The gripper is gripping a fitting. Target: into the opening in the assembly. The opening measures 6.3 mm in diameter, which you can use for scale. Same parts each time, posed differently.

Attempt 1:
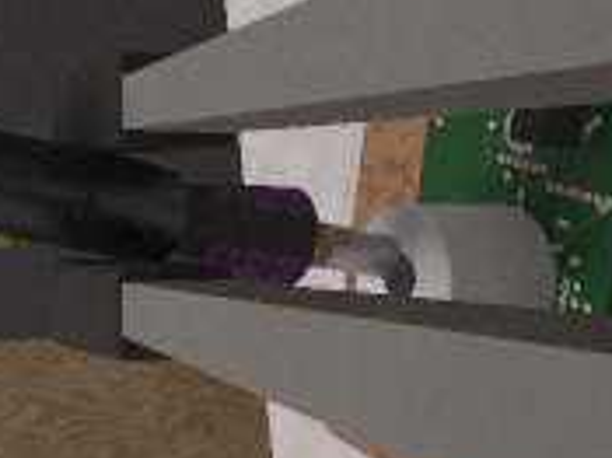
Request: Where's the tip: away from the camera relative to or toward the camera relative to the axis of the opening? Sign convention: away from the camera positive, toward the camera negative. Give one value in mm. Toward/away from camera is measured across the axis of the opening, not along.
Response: +1.9

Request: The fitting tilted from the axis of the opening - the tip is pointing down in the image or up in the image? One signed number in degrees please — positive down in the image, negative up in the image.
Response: +9

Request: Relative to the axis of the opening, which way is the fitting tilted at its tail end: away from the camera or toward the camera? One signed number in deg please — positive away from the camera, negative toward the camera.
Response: -3

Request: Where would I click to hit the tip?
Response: x=385, y=257

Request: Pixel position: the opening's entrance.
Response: x=399, y=276

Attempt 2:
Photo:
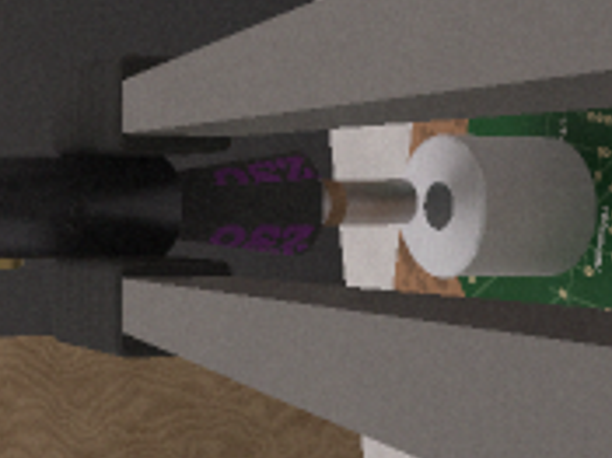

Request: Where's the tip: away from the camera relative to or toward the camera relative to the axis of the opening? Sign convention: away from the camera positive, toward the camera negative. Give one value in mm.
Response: -2.7

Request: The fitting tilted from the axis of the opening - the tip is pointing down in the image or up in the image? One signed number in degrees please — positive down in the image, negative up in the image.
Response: -1

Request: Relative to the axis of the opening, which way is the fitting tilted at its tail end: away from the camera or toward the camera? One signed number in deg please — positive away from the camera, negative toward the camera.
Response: -2

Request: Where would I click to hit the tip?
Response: x=404, y=201

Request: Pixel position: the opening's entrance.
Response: x=438, y=205

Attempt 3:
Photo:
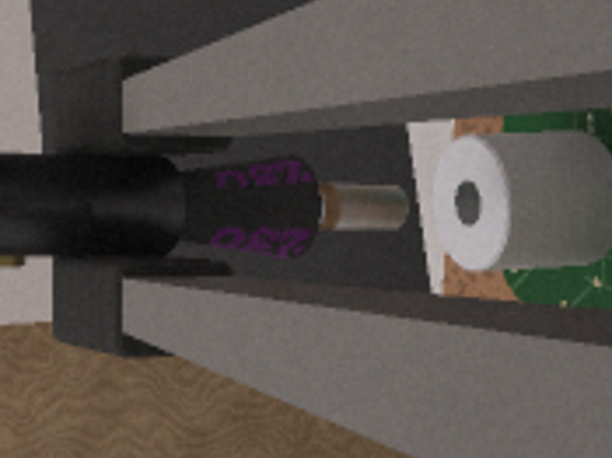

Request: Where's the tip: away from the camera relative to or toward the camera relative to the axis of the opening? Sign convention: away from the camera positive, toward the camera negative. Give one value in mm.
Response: -5.7

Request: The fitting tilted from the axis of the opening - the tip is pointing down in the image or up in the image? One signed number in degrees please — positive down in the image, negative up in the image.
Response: +2

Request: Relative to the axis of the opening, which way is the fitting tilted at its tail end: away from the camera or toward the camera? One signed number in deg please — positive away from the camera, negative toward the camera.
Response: -10

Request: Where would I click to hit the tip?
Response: x=394, y=207

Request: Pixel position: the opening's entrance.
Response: x=467, y=203

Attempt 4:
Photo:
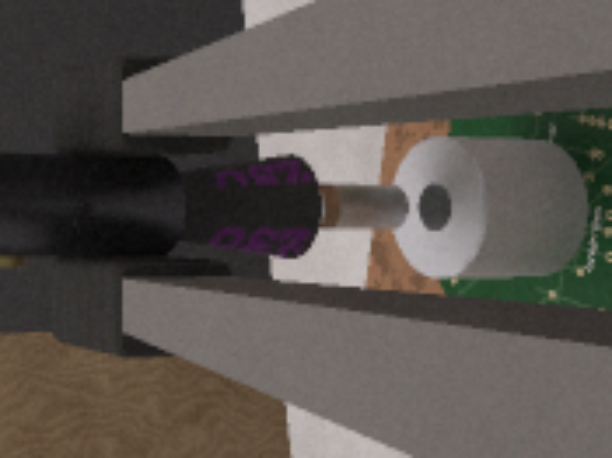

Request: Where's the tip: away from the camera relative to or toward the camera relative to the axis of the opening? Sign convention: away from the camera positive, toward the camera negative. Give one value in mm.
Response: 0.0

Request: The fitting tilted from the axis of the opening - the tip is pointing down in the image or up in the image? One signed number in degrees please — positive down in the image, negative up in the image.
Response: 0

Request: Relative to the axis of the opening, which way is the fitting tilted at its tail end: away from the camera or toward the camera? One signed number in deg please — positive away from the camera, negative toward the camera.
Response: 0

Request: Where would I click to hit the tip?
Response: x=394, y=207

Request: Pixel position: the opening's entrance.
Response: x=434, y=207

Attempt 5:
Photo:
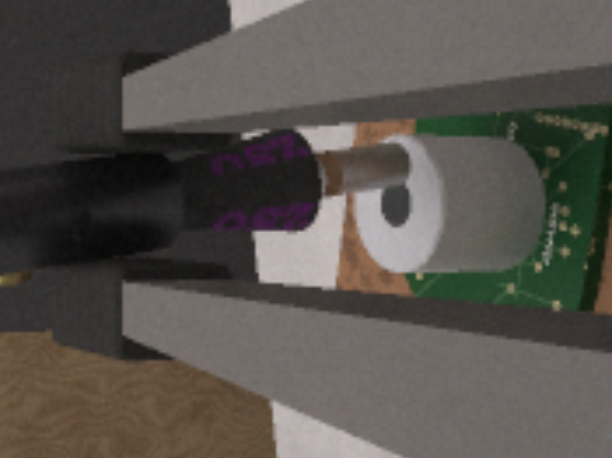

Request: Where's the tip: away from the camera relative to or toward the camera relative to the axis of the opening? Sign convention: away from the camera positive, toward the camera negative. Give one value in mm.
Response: -6.5

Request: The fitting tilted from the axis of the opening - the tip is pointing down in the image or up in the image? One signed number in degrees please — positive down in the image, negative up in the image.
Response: -8

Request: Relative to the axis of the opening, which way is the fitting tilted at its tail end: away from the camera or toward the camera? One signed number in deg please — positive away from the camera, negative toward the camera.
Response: +1

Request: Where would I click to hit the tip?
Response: x=396, y=163

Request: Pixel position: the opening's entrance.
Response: x=395, y=203

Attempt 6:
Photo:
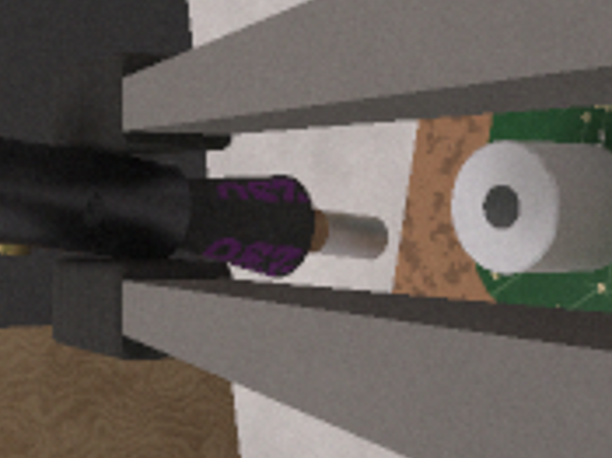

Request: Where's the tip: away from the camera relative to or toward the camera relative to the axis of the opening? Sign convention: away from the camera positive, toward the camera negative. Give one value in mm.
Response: +1.6

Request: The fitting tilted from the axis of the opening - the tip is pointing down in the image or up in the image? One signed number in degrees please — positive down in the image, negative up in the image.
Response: +6

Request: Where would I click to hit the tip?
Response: x=373, y=238

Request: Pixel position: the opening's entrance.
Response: x=501, y=207
